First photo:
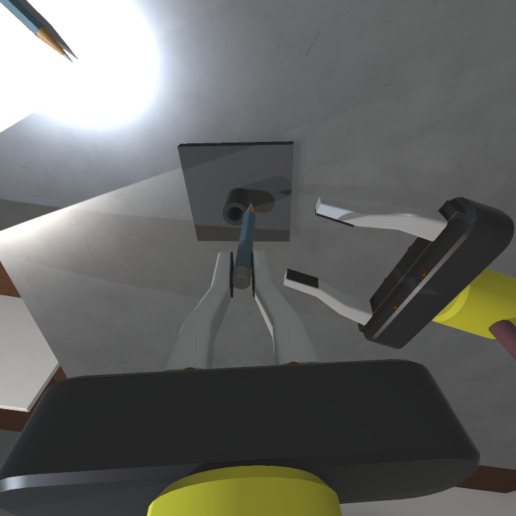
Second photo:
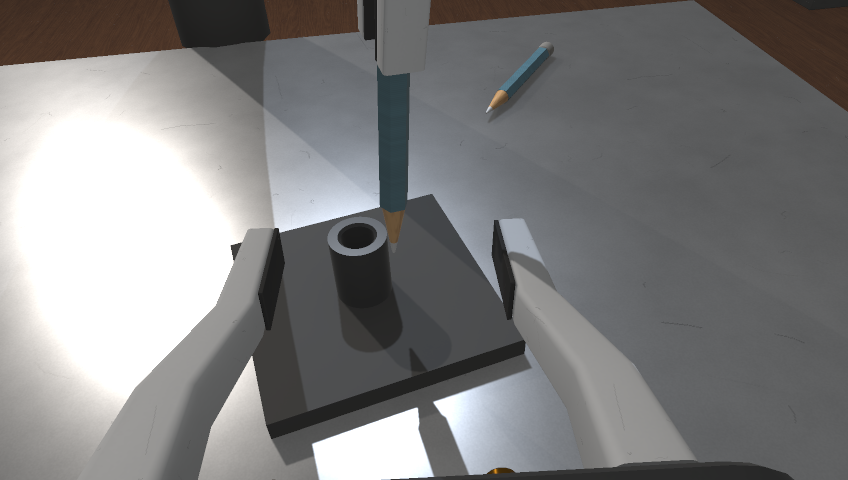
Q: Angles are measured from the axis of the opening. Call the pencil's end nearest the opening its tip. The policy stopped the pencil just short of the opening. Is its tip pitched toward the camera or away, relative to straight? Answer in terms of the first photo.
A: Its tip is pitched away from the camera.
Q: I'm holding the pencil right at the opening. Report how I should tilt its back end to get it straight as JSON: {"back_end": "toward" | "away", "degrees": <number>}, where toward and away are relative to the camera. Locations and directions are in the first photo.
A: {"back_end": "away", "degrees": 4}
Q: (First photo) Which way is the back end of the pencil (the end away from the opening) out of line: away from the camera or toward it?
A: Toward it
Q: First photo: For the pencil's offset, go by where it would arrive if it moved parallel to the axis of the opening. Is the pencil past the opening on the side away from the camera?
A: No
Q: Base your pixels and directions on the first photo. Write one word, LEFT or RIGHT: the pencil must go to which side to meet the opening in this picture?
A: LEFT
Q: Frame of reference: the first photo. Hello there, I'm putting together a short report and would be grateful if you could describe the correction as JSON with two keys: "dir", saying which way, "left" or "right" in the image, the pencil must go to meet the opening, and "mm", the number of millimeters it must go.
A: {"dir": "left", "mm": 11.4}
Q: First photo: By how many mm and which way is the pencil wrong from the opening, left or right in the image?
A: 11.4 mm right
